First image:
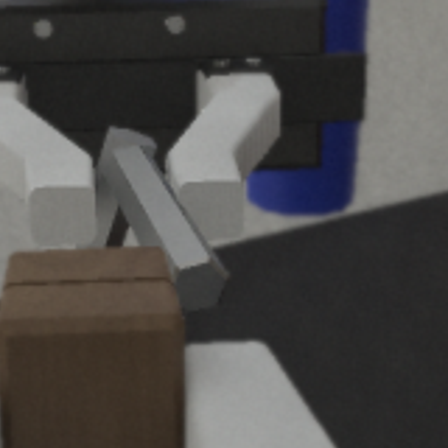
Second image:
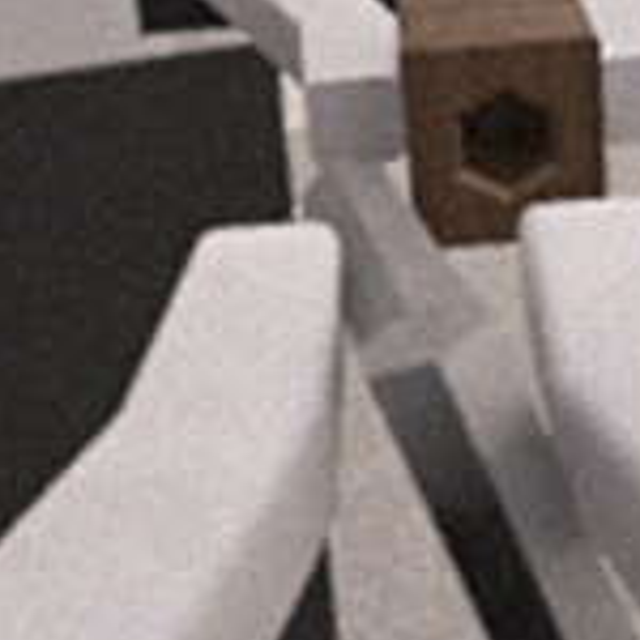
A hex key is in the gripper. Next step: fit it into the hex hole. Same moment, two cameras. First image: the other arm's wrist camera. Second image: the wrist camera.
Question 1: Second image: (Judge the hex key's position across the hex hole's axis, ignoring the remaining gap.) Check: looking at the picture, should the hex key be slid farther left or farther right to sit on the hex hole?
Farther right
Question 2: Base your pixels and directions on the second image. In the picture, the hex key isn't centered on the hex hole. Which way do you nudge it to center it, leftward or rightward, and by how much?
Rightward, 14.5 mm
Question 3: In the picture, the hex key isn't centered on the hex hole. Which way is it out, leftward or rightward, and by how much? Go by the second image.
Leftward, 14.5 mm
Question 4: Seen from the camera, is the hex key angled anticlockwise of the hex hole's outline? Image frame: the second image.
Yes
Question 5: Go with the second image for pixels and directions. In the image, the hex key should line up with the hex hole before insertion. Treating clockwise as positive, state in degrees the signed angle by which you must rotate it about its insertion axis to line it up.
+19°
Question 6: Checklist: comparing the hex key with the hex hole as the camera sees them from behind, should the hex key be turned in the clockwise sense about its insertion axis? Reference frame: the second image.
Yes
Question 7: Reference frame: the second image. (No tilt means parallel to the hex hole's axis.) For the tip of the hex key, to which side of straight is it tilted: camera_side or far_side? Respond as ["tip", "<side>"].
["tip", "far_side"]
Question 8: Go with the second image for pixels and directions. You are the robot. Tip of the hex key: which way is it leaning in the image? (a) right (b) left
b
